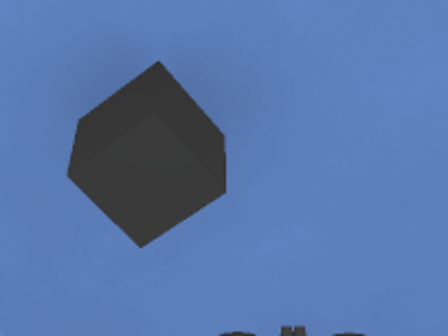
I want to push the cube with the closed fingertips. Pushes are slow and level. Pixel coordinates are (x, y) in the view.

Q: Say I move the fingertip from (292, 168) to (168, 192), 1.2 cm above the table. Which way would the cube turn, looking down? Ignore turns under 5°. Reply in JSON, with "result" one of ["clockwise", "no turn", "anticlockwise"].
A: {"result": "clockwise"}
